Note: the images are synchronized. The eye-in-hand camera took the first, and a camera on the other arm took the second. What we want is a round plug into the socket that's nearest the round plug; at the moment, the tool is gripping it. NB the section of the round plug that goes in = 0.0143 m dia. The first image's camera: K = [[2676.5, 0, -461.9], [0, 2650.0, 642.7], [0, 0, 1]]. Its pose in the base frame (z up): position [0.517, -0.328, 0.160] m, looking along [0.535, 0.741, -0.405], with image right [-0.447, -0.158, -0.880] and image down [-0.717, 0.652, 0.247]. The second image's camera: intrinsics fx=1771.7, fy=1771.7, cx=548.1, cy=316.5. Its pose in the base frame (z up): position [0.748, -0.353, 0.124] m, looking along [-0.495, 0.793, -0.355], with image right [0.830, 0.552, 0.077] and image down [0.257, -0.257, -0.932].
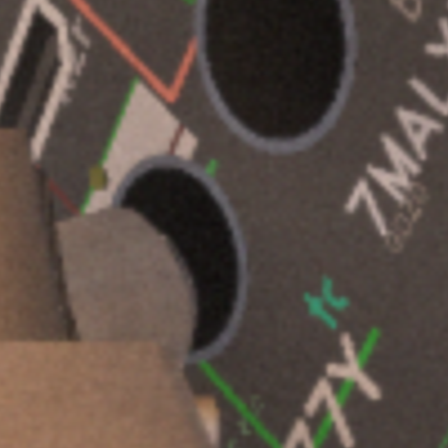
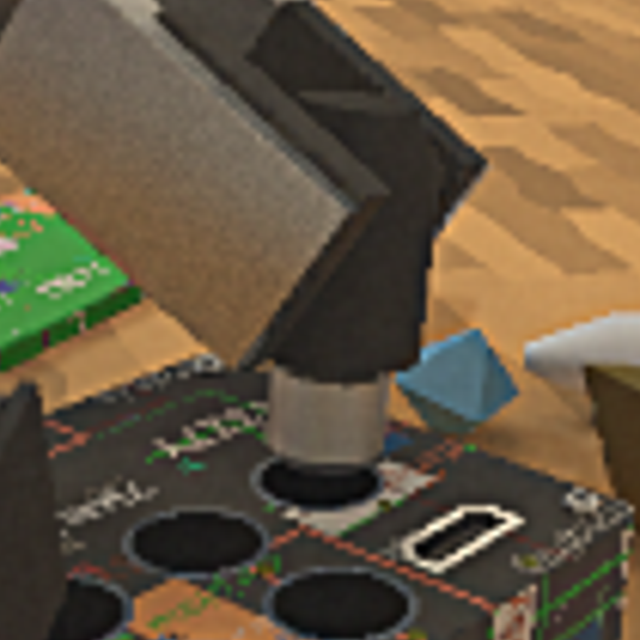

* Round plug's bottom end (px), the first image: x=154, y=289
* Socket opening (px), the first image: x=174, y=259
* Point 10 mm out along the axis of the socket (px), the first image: x=69, y=284
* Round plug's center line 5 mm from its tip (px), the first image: x=100, y=307
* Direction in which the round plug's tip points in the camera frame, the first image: [0.89, -0.33, 0.33]
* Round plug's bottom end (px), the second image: x=323, y=459
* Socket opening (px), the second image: x=318, y=480
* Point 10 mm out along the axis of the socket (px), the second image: x=321, y=404
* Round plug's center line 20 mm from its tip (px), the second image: x=338, y=301
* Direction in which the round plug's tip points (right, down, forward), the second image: [-0.13, 0.96, 0.26]
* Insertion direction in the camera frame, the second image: [-0.08, 0.93, 0.36]
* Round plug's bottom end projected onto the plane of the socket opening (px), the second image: x=322, y=473
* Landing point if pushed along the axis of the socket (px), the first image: x=173, y=284
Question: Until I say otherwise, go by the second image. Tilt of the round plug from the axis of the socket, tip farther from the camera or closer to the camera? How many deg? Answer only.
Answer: 5° closer
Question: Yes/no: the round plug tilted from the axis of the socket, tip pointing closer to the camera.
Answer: Yes
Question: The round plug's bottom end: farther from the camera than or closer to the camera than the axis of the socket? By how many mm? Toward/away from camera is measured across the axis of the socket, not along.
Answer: 1.9 mm farther
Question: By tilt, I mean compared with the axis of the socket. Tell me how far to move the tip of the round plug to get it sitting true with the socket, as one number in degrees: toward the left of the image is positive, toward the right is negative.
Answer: -3°
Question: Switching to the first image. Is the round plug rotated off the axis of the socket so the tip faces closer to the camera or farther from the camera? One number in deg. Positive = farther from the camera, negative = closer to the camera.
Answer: -4
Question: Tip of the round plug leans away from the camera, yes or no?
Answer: No
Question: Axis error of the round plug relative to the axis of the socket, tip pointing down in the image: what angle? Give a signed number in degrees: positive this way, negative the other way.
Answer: -5
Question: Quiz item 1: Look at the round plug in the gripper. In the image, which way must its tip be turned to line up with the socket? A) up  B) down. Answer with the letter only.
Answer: B
